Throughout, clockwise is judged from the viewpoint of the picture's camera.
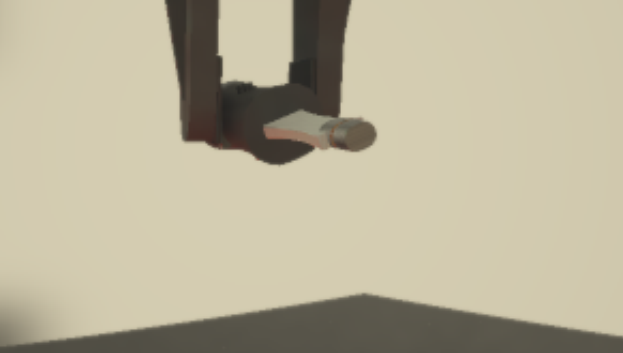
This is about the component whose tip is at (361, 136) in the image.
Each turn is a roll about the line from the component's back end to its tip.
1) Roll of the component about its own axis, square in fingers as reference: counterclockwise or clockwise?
counterclockwise
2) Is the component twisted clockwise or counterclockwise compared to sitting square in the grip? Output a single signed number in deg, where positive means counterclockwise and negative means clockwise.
22
